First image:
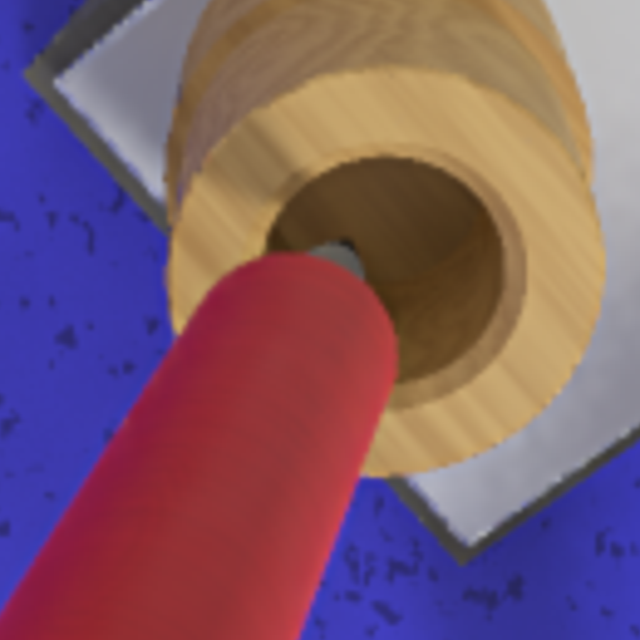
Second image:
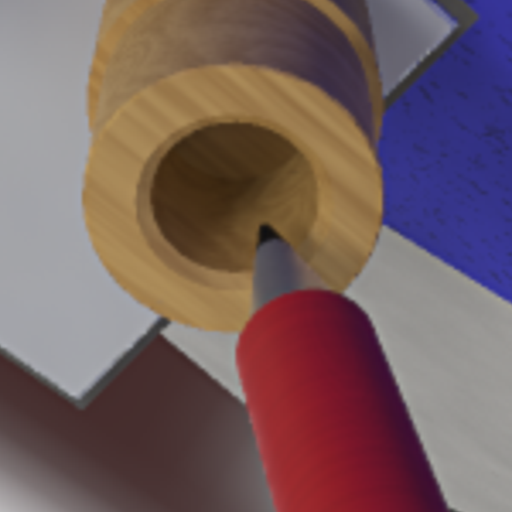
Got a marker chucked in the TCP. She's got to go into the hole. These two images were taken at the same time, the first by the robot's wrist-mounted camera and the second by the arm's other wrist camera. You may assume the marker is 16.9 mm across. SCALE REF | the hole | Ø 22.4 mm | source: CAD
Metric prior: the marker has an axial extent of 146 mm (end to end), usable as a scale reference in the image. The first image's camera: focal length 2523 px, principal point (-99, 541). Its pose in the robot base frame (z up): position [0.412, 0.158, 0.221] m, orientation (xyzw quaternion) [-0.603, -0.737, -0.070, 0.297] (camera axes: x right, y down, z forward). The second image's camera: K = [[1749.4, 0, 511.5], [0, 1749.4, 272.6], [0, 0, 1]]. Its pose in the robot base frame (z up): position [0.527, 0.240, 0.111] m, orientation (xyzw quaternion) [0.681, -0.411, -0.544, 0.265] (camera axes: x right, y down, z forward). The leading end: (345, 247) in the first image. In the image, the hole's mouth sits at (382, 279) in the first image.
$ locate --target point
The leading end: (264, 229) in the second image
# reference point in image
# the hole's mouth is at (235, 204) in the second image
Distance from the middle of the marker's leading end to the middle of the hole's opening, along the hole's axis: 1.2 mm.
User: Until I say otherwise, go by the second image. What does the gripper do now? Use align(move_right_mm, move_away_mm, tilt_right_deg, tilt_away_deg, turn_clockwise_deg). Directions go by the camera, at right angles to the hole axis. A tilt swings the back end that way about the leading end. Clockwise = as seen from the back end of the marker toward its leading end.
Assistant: align(-3.9, -3.0, -8, -1, 0)
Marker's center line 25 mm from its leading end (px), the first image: (303, 329)
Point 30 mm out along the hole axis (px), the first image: (390, 398)
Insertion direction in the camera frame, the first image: [0.15, -0.42, 0.90]
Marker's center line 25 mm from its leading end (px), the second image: (297, 323)
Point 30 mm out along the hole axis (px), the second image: (233, 316)
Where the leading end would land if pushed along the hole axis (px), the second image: (264, 225)
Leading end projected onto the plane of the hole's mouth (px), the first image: (345, 243)
